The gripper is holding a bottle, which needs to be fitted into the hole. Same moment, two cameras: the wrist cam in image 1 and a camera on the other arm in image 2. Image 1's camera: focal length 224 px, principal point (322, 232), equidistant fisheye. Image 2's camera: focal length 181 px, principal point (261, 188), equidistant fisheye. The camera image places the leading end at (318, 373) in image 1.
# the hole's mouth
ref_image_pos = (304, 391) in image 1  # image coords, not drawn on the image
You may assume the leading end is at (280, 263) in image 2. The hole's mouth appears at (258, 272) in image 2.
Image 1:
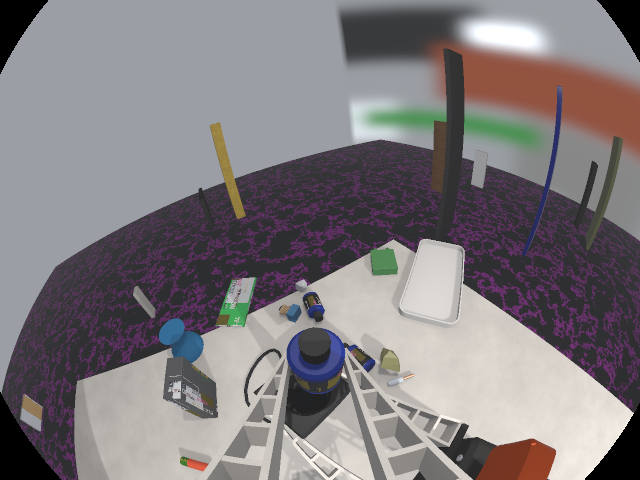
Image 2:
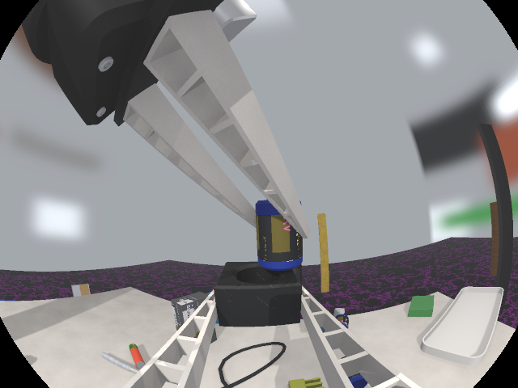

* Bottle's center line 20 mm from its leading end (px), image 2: (279, 233)
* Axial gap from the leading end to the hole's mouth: 4.4 mm
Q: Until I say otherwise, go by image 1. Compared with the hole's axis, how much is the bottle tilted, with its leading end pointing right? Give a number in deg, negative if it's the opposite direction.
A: 1.0
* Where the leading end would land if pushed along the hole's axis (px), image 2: (280, 270)
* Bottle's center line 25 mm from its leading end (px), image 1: (316, 361)
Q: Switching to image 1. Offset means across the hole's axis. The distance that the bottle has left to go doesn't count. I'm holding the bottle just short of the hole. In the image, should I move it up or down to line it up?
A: down
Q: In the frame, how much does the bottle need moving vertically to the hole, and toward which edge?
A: 11.3 mm, toward the bottom edge
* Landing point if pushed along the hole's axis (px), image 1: (318, 375)
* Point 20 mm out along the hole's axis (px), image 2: (257, 242)
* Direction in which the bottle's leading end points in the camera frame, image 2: [0.04, 1.00, -0.08]
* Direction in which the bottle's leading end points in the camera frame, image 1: [0.01, 0.79, 0.62]
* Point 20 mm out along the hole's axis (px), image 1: (302, 384)
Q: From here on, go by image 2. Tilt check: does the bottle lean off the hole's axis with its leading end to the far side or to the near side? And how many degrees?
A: 0.7 degrees to the near side
